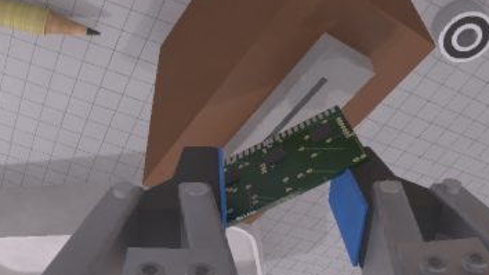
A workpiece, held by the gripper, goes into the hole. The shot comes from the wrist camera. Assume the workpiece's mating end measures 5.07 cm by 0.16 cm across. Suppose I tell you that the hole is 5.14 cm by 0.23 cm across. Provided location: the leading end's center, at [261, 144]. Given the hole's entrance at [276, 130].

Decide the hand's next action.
Swing the workpiece's rear end 4° left and 20° farther from the camera, pivoting on its leading end. Roll it 31° counterclockwise, as seen from its rear end. Shift the workpiece 5.3 mm right and 9.7 mm farther from the camera. Then guide it straight in.
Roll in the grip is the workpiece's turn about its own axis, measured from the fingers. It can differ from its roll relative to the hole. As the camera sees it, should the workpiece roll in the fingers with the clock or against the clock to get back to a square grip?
with the clock
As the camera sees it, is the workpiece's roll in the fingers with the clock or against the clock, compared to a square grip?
against the clock
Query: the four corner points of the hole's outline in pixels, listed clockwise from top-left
[322, 76], [328, 79], [237, 175], [231, 173]
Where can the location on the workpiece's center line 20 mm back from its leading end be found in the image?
[268, 176]
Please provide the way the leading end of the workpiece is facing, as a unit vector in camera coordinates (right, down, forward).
[-0.02, -0.33, 0.94]
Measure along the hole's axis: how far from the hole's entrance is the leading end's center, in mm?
15.1 mm
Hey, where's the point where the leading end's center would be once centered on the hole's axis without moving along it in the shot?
[280, 164]
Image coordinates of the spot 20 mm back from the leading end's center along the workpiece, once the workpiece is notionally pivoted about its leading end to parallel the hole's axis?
[265, 197]
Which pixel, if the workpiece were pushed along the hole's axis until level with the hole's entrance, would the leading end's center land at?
[258, 110]
